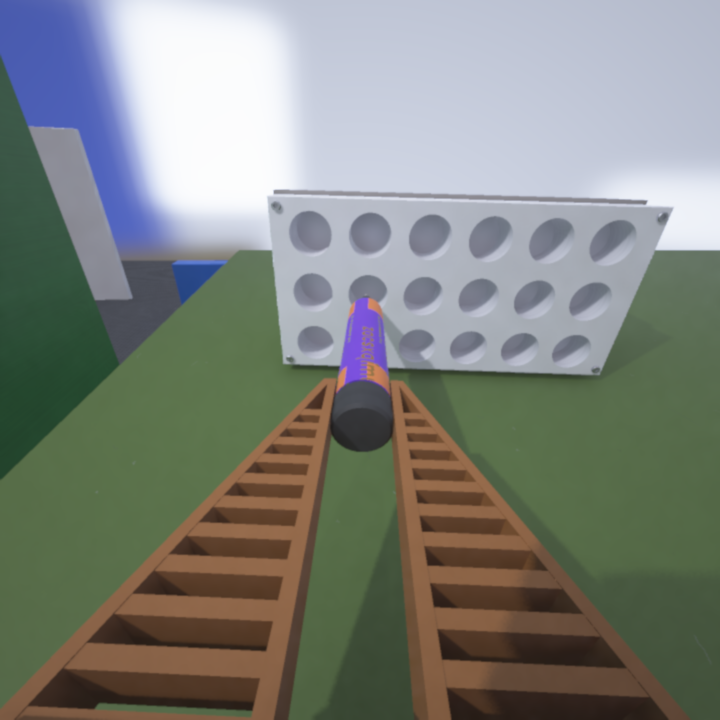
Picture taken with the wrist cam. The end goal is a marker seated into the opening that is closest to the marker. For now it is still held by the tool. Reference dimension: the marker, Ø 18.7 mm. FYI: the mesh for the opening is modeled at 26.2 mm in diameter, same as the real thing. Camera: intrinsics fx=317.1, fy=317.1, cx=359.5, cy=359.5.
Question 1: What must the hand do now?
It's lined up and straight, so guide it straight in.
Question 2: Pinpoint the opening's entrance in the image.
[368, 294]
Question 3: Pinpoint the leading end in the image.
[366, 295]
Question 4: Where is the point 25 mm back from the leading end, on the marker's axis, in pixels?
[365, 307]
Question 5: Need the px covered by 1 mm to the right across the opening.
1.5
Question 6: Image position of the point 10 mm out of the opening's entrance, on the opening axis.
[367, 299]
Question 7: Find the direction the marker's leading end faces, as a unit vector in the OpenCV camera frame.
[0.03, -0.47, 0.88]
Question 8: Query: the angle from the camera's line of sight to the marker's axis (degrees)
17
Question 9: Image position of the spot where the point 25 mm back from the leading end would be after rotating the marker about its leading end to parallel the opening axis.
[365, 307]
